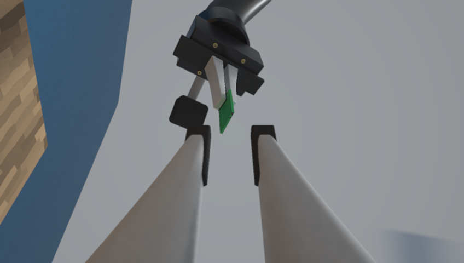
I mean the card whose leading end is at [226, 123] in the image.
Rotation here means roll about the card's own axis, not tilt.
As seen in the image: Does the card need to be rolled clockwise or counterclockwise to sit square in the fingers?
clockwise
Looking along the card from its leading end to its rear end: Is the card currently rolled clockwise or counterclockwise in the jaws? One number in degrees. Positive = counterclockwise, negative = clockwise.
8
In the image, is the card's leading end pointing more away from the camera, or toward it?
toward
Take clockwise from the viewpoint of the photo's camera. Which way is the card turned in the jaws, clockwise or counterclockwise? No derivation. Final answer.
counterclockwise
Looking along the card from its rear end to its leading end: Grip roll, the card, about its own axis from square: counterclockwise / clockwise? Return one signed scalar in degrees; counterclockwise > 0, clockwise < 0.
-8
